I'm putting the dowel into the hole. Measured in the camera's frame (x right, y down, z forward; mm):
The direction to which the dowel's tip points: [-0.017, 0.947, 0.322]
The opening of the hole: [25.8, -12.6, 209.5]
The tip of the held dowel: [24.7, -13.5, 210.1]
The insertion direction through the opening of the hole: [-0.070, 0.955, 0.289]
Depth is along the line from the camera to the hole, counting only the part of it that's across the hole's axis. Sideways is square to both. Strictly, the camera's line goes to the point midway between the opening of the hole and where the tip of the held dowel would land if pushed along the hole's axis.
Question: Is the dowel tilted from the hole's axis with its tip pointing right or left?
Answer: right
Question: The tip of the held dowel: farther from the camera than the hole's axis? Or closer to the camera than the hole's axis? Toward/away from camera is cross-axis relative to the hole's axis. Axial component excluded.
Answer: farther
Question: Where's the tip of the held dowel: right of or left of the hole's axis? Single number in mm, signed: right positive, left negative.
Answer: -1.2
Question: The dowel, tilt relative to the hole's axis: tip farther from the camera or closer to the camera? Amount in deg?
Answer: 2° farther
